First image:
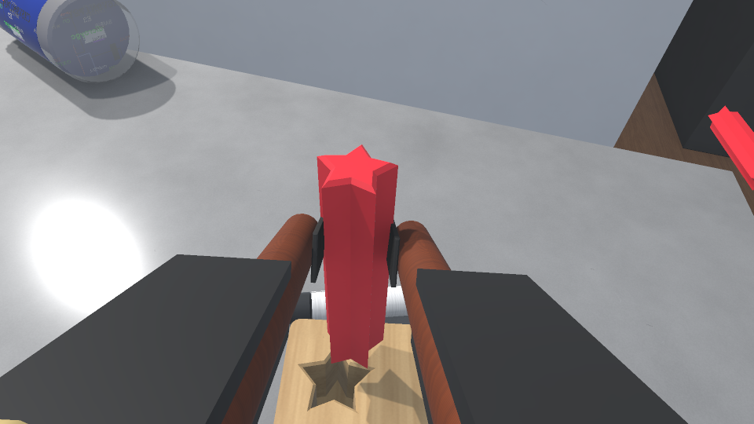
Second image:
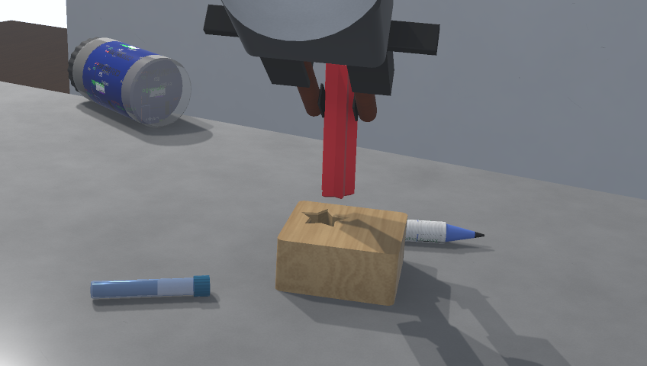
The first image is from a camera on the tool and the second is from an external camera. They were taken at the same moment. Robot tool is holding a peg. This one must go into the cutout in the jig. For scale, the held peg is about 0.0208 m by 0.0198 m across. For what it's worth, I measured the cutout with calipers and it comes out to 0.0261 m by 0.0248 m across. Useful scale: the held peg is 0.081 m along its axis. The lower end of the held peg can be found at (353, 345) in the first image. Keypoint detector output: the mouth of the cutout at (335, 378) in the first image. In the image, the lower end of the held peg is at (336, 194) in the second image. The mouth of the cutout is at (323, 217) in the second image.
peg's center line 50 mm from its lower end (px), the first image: (354, 252)
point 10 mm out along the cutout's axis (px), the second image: (324, 202)
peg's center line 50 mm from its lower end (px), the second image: (339, 114)
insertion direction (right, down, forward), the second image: [-0.06, 0.94, 0.33]
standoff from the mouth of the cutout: 13 mm
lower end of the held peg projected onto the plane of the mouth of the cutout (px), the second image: (334, 215)
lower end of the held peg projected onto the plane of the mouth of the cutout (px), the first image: (352, 363)
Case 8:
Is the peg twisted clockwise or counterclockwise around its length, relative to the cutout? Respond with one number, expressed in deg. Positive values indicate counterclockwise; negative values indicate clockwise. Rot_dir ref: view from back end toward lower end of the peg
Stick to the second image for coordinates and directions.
-7
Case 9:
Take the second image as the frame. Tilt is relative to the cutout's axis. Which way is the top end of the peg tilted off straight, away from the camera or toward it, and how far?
Away from the camera, 3 degrees
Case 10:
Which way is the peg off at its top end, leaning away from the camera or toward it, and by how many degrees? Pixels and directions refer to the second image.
Away from the camera, 3°
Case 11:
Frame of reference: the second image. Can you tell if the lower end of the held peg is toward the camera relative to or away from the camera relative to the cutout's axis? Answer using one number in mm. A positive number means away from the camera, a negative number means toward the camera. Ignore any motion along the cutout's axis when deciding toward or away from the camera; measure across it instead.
6
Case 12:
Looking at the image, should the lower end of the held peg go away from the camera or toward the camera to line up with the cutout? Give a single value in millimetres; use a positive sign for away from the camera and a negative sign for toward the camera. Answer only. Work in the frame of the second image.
-6
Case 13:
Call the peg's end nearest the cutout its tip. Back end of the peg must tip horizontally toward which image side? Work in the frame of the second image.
Right
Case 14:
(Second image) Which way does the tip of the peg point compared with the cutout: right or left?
Right
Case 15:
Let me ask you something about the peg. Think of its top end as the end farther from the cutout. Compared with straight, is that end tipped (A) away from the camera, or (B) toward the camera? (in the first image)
A
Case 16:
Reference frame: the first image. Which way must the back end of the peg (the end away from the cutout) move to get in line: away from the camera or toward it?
Toward it
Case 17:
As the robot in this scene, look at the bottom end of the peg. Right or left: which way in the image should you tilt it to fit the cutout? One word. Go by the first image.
left
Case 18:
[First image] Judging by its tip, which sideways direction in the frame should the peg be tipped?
Left
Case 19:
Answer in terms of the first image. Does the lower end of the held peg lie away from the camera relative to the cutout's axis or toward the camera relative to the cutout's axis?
away
